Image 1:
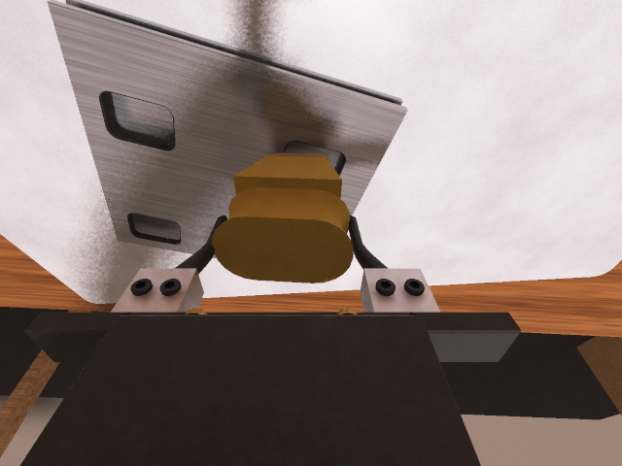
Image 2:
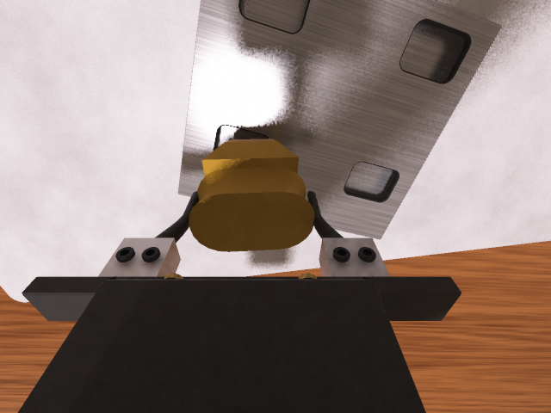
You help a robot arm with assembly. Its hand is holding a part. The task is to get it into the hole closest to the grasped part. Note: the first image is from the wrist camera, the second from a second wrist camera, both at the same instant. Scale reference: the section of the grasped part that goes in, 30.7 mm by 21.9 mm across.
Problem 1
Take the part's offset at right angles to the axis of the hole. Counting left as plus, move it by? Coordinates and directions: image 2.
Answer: 7.3 mm
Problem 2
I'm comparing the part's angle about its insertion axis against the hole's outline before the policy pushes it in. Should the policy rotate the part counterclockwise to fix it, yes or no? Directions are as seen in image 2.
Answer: No.
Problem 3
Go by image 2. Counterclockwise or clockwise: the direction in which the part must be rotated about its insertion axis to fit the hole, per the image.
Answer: clockwise
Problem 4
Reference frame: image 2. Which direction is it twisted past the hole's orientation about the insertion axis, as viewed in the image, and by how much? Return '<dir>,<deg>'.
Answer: counterclockwise,16
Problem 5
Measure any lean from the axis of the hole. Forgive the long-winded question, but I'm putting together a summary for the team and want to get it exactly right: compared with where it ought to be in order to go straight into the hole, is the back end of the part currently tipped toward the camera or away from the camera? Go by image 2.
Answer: Away
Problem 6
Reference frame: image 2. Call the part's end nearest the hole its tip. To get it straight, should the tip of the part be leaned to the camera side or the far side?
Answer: Lean it 7° to the far side.
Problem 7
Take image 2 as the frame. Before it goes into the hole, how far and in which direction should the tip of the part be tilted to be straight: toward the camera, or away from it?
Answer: 7° away from the camera
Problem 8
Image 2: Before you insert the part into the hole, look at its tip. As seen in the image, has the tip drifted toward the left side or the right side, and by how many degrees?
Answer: The left side, 5 degrees
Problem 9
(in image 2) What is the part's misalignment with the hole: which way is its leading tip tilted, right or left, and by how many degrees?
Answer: Left, 5 degrees
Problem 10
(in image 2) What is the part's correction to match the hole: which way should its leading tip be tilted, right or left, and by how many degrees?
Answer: Right, 5 degrees
